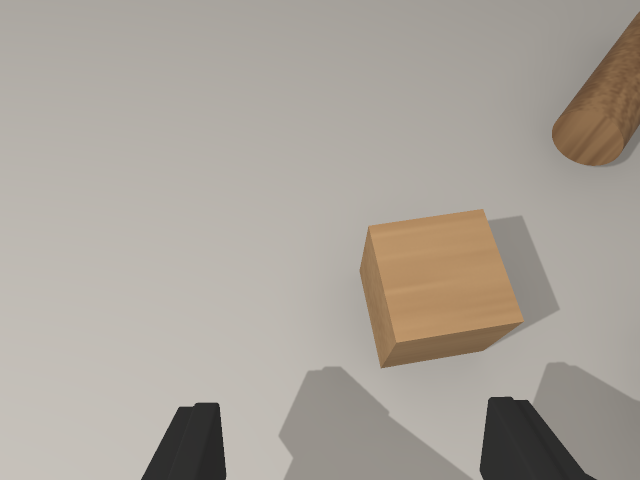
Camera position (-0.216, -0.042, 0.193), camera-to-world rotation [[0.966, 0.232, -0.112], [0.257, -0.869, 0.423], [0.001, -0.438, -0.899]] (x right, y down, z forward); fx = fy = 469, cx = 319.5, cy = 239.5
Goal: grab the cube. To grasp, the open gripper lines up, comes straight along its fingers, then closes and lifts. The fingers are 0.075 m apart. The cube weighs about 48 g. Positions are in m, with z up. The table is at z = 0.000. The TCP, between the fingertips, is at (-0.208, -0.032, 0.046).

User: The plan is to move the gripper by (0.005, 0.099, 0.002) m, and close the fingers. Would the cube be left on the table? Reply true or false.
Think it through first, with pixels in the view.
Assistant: Open fingertips: (326, 163) and (527, 160)
Their height above the table: 0.048 m
Way in: clear.
Between the pads: nothing. They close 0.004 m to the side of it.
Answer: true

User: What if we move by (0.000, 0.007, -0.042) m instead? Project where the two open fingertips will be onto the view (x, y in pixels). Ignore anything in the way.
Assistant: (250, 426) and (450, 422)
